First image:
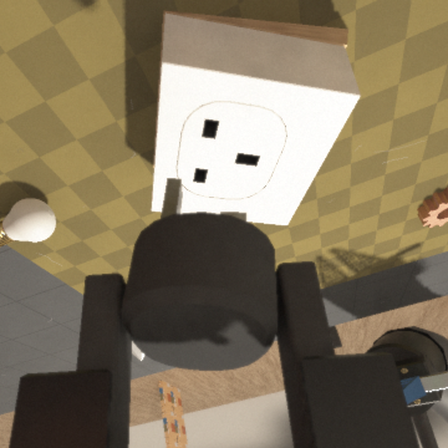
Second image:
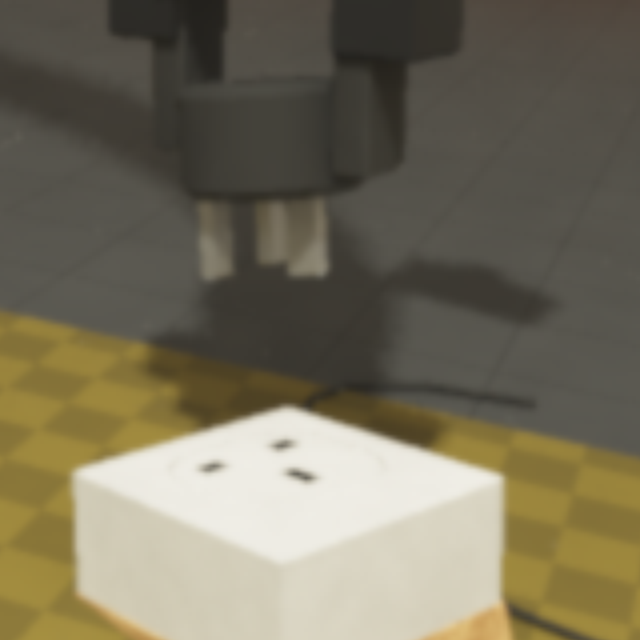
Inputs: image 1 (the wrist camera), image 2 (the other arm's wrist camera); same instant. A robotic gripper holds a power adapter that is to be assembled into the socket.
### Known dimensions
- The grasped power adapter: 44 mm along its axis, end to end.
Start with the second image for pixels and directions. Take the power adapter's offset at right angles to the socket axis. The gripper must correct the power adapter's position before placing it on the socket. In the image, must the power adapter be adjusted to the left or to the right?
To the left
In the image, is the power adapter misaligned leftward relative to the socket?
No
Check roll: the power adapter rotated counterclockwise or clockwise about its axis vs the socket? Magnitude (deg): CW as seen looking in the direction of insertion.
11° counterclockwise
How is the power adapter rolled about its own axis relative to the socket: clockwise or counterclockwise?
Counterclockwise
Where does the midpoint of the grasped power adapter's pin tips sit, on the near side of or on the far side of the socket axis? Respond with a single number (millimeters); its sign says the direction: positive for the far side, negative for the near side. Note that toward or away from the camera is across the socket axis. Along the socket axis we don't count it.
+16.0
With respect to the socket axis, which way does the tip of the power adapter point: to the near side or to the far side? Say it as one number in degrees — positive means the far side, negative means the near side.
-4
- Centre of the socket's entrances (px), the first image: (228, 157)
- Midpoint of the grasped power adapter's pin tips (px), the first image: (209, 214)
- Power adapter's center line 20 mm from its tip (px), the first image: (204, 266)
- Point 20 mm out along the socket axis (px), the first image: (231, 195)
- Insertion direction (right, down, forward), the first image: [0.00, -0.89, 0.46]
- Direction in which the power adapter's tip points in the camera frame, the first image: [0.07, -0.87, 0.49]
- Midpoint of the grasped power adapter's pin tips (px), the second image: (280, 271)
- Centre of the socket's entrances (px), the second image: (277, 466)
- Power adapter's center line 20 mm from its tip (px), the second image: (276, 184)
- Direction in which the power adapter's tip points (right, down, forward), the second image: [0.06, 0.99, 0.12]
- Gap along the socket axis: 41.1 mm
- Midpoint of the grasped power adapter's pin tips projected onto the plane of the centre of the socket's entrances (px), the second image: (281, 442)
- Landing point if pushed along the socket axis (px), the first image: (207, 126)
